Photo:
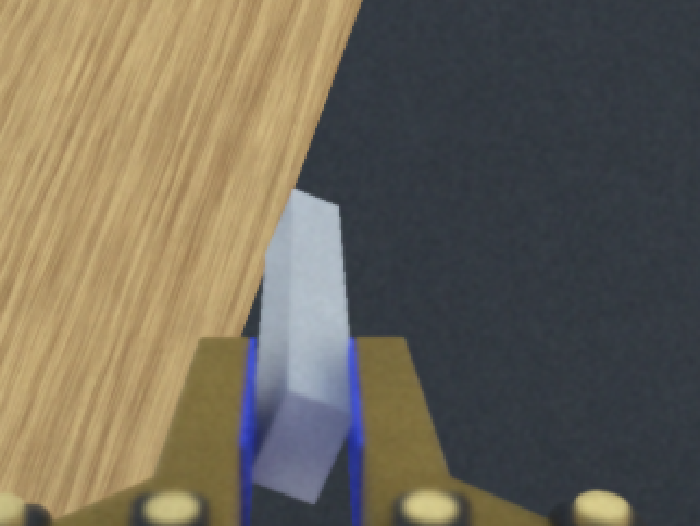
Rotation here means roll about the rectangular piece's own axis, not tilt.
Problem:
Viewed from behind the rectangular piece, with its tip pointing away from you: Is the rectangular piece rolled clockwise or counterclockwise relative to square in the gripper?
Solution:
clockwise

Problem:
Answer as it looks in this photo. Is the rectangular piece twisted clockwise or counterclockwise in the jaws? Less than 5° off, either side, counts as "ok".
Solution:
clockwise

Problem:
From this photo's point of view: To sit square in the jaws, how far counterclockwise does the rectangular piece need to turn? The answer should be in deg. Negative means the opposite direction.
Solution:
22.3

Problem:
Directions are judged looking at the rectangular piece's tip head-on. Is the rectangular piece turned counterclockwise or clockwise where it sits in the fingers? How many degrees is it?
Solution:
22.3° counterclockwise
